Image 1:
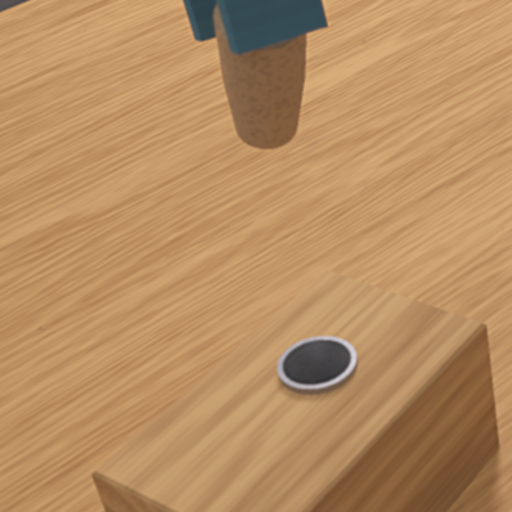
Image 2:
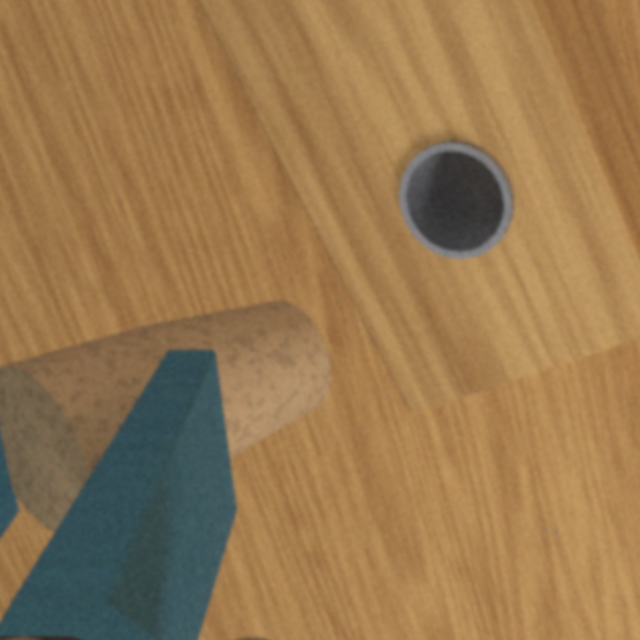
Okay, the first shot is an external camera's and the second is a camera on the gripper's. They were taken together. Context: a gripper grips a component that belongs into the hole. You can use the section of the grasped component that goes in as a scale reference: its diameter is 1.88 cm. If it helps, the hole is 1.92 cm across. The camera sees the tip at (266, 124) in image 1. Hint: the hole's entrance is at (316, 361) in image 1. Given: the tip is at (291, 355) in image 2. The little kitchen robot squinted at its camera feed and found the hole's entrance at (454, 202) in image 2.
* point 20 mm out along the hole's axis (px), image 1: (304, 304)
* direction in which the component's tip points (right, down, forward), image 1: [-0.10, 0.54, 0.84]
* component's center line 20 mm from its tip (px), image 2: (166, 403)
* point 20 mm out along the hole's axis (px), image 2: (421, 233)
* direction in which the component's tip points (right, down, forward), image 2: [0.62, -0.35, 0.70]
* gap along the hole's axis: 75 mm
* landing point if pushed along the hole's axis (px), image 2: (454, 202)
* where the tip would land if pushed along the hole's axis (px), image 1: (317, 361)
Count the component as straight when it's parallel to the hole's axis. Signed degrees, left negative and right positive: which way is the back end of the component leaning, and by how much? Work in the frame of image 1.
+6°
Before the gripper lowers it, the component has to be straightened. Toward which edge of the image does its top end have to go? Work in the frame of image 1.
Left
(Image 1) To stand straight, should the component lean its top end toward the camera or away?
away
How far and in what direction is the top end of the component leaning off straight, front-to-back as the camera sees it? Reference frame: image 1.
23° toward the camera
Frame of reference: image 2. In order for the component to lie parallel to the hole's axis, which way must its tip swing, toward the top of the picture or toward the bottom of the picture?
up
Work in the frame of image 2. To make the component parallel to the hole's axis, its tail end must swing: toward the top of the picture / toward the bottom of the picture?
down
